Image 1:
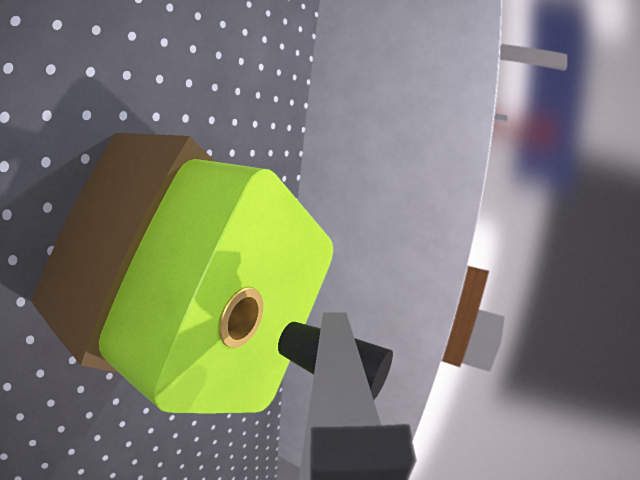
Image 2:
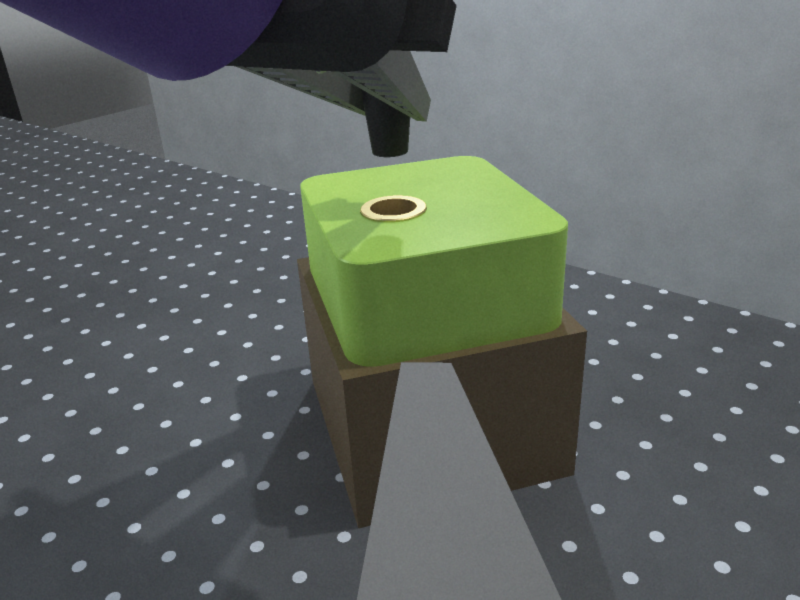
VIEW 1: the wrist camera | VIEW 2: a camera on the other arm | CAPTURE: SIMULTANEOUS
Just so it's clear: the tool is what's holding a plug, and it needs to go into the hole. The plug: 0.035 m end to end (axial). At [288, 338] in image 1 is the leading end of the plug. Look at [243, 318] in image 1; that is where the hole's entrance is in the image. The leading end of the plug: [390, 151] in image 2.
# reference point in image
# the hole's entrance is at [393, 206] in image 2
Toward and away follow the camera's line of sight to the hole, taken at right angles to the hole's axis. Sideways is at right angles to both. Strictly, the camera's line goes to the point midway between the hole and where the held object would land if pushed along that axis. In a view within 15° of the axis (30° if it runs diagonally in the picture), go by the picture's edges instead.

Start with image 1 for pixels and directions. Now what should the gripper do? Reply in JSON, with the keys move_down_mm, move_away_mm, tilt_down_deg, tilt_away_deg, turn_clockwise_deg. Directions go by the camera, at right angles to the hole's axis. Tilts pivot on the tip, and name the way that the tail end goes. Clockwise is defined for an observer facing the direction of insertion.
{"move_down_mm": 0.3, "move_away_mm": -0.1, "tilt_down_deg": 0, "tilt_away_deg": 0, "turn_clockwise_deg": 0}
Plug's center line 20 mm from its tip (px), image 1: [338, 359]
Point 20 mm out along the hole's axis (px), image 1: [286, 338]
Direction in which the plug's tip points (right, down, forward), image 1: [-0.86, -0.23, 0.47]
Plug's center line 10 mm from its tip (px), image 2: [388, 124]
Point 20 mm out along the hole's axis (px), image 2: [390, 154]
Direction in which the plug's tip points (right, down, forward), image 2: [0.05, 0.88, 0.48]
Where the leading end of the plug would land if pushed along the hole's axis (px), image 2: [393, 206]
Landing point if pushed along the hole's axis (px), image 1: [244, 318]
